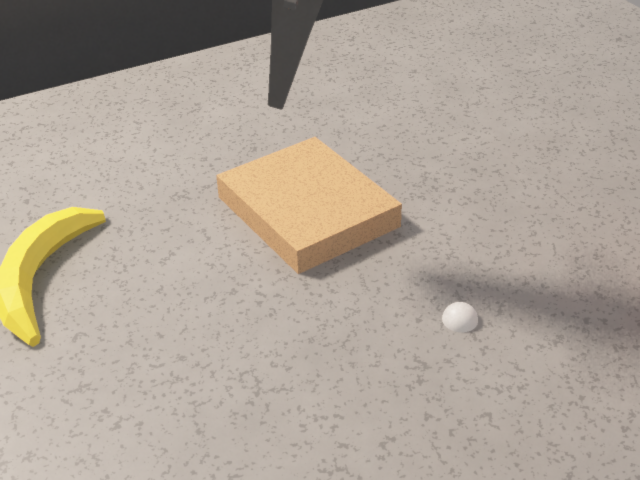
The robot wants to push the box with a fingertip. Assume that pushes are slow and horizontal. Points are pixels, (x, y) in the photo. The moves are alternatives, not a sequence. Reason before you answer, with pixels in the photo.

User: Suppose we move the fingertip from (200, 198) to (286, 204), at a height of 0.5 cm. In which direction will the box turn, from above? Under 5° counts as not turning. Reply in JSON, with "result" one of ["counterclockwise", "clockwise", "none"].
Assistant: Center of mass: (307, 200)
Looking along the push, its line passes 0.2 cm left of the center of mass.
The fingertip meets that side 43° from head-on, so it slides along it, and the force ends up left of the center of mass.
That turns it clockwise.
Answer: {"result": "clockwise"}

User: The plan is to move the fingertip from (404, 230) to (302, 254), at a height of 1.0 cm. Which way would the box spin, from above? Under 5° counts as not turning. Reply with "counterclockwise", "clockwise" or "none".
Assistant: Center of mass: (307, 200)
Looking along the push, its line passes 7.3 cm left of the center of mass.
Pushing on the left turns it clockwise.
Answer: clockwise
